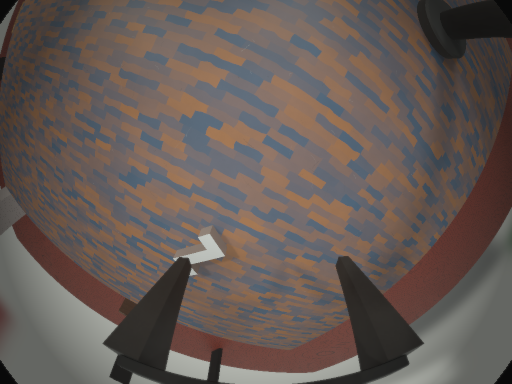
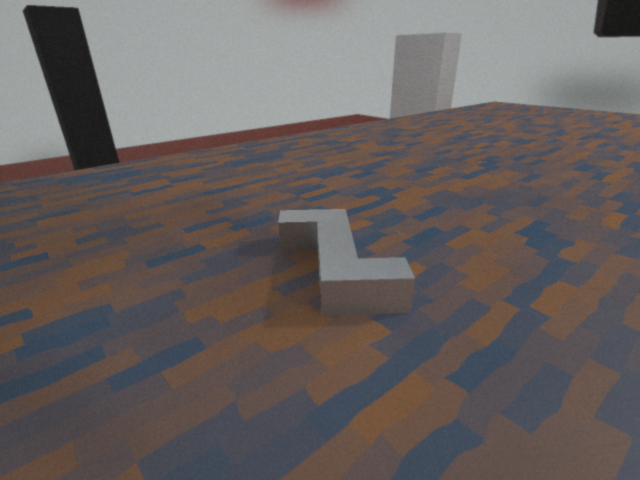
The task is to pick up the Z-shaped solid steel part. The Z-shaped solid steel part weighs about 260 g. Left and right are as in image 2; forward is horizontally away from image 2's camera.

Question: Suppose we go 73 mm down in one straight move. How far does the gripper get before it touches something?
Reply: All the way
